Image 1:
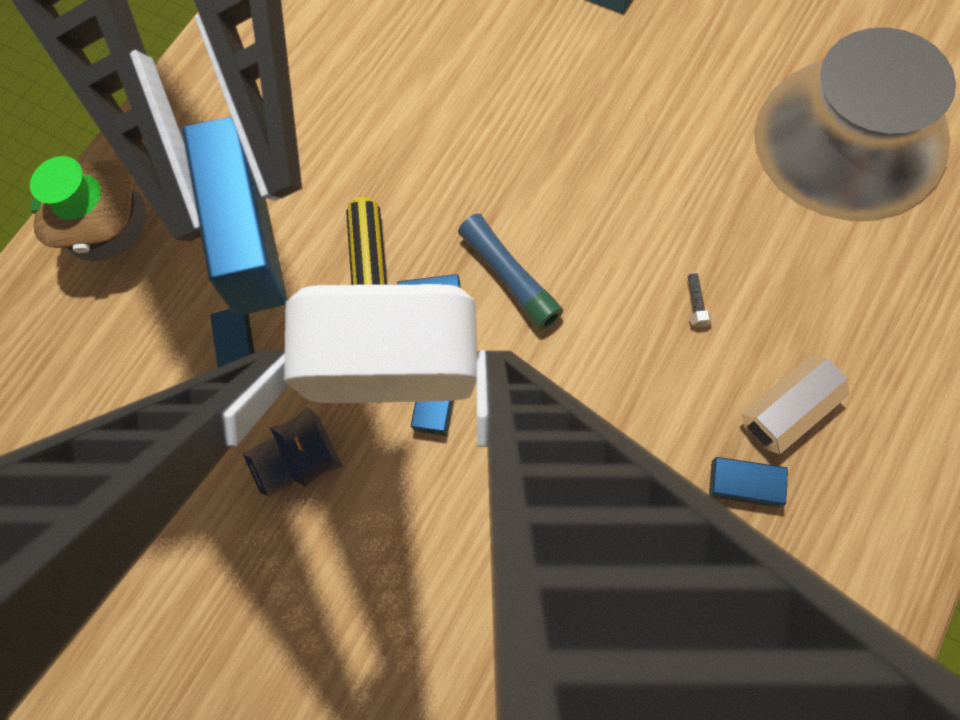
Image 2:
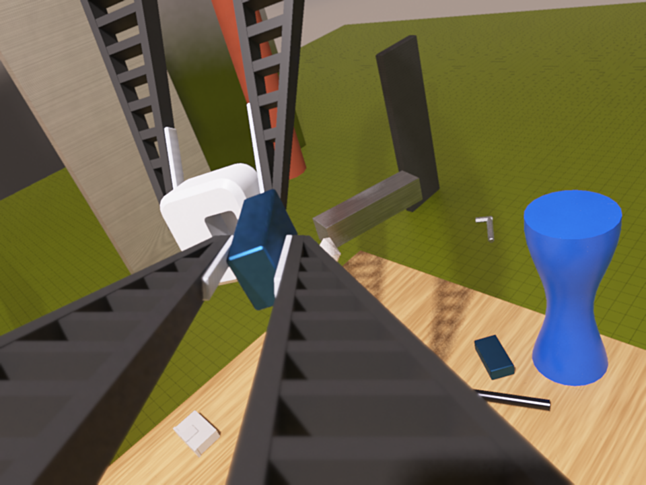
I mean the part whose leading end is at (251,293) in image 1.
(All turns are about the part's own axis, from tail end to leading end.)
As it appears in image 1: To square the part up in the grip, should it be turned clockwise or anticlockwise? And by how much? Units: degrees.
anticlockwise, 22°
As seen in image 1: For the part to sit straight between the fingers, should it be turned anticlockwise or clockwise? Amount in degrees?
anticlockwise, 22°
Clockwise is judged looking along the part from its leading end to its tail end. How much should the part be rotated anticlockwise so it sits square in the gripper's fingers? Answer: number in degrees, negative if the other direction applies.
22
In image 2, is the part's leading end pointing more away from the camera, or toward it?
away
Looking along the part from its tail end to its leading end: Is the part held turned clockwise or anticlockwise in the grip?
anticlockwise
